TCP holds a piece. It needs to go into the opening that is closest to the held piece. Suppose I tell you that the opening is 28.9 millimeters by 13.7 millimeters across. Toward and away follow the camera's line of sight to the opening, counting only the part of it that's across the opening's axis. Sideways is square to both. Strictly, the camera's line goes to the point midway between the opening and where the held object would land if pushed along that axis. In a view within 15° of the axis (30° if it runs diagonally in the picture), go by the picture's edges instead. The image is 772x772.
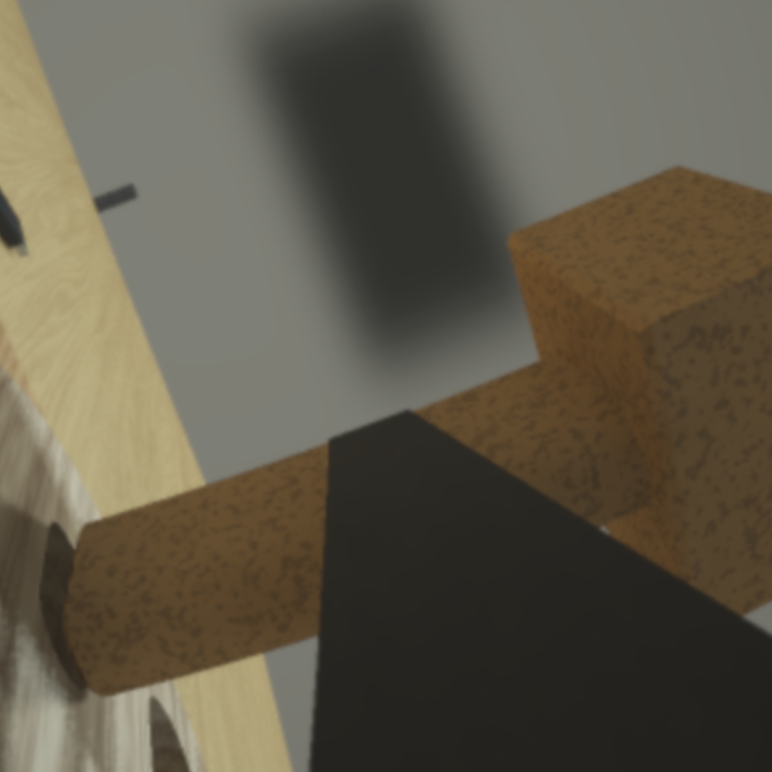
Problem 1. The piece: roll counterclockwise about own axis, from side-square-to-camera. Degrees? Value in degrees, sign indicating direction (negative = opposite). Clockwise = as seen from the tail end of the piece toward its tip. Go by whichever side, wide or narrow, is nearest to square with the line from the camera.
32

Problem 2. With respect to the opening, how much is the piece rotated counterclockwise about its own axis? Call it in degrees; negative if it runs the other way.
3

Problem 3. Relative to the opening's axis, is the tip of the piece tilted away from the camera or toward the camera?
away

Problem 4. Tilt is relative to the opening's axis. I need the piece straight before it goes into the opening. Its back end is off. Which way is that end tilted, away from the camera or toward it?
Toward the camera.

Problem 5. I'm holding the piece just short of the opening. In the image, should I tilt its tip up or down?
Down

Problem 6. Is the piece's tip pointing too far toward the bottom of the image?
No

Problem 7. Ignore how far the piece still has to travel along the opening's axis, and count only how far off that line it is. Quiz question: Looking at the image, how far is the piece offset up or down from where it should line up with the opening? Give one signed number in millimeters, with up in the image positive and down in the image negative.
-1.5 mm

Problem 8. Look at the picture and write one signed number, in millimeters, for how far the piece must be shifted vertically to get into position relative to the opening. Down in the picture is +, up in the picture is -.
-1.5 mm
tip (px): [90, 606]
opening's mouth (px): [67, 600]
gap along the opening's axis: 2.4 mm
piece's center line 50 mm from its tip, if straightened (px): [482, 453]
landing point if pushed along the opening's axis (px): [71, 612]
